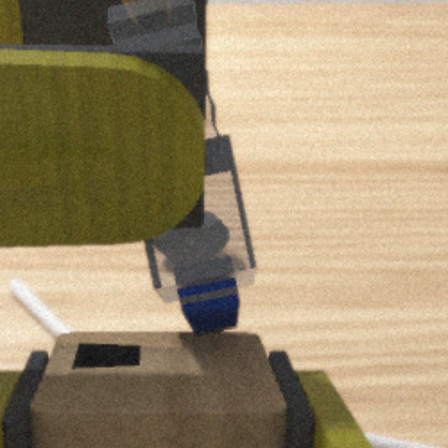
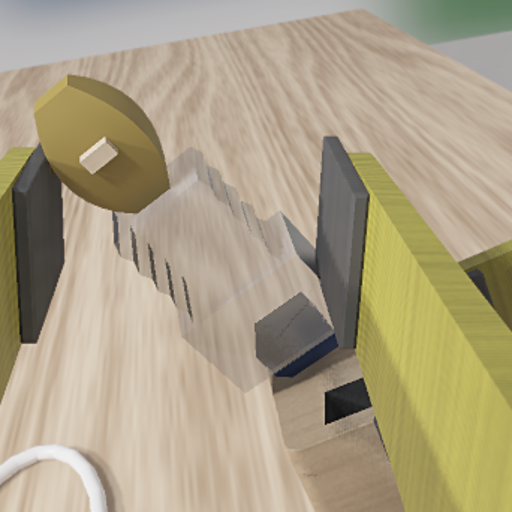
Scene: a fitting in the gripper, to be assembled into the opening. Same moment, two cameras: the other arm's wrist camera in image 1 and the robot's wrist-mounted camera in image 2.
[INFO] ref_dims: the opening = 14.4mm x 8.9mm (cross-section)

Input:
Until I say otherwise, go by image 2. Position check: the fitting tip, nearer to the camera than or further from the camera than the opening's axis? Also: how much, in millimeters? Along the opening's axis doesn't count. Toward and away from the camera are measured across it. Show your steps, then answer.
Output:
Image 2: tip at [311, 351], opening at [360, 394]
Image 1: tip at [216, 331], opening at [108, 355]
Let g be the gap along the axis, d the offset away from image 2's camera, and s the offset to the right in image 2
s ≈ -4.8 mm
In image 2 it looks 10.2 mm out along the axis: 0.83 g + 0.55 d + 0.01 s = 10.2
In image 1 it looks 15.4 mm across the axis (right is positive): 1.0 d - 0.02 s = 15.4
Solving: g = 2.2 mm, d = 15.3 mm
Final answer: 15.3 mm further

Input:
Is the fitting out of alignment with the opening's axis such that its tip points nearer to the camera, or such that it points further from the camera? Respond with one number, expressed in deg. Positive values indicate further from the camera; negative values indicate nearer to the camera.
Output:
12

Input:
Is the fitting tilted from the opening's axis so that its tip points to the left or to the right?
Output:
Right

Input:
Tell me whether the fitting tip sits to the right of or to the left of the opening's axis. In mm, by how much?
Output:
4.8 mm left
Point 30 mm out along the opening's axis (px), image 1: [104, 128]
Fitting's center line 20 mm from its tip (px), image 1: [187, 192]
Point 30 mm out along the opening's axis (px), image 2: [295, 240]
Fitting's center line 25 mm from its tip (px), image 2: [227, 268]
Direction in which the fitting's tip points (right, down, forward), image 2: [0.63, 0.63, 0.46]
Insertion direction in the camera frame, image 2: [0.40, 0.86, 0.32]
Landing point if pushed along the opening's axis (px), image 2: [315, 360]
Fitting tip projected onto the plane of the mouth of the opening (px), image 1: [216, 346]
